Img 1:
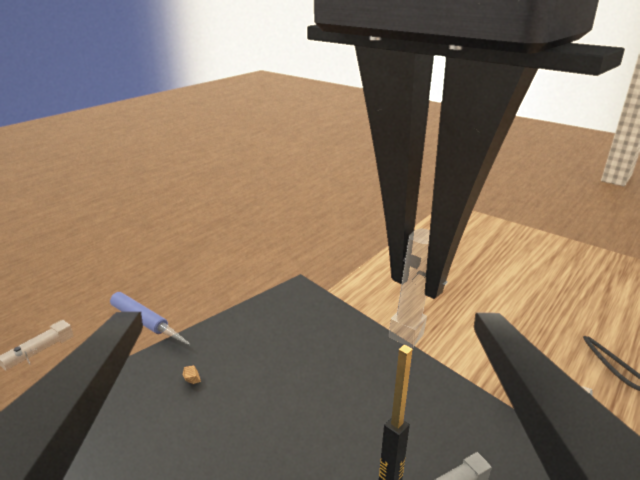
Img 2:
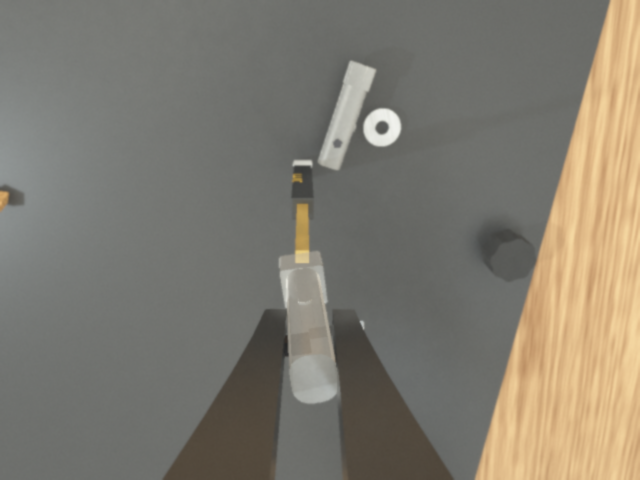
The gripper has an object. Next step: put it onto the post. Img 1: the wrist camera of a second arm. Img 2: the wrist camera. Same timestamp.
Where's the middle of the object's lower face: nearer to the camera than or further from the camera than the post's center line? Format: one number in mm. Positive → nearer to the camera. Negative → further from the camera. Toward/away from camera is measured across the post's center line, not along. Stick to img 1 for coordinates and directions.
1
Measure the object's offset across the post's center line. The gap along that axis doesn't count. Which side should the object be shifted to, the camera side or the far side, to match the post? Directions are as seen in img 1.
The far side, 1 mm.
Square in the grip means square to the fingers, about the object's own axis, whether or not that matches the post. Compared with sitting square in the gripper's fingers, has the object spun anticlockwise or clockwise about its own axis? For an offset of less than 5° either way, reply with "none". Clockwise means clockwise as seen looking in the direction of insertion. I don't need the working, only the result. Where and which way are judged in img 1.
anticlockwise
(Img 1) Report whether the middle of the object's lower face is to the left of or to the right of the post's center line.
left
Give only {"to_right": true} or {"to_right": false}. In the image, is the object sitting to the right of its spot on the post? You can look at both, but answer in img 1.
{"to_right": false}
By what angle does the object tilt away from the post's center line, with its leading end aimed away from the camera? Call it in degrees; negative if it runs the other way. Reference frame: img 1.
1
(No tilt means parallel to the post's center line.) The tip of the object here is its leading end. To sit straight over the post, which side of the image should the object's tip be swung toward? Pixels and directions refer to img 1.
Right
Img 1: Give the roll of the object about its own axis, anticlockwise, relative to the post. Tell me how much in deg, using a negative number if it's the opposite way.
7
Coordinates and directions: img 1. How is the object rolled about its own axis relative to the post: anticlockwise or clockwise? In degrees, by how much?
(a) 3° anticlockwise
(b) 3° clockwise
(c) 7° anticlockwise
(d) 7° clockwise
c
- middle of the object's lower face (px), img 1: (405, 335)
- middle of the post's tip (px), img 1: (405, 349)
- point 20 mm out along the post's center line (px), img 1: (409, 319)
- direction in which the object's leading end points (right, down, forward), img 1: [-0.05, 0.85, 0.52]
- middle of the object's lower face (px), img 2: (302, 271)
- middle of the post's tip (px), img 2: (302, 256)
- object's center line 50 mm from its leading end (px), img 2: (311, 353)
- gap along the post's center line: 10 mm
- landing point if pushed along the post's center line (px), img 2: (302, 260)
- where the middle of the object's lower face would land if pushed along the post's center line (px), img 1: (404, 350)
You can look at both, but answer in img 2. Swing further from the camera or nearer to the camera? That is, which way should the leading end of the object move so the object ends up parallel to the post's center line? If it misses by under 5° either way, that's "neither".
neither
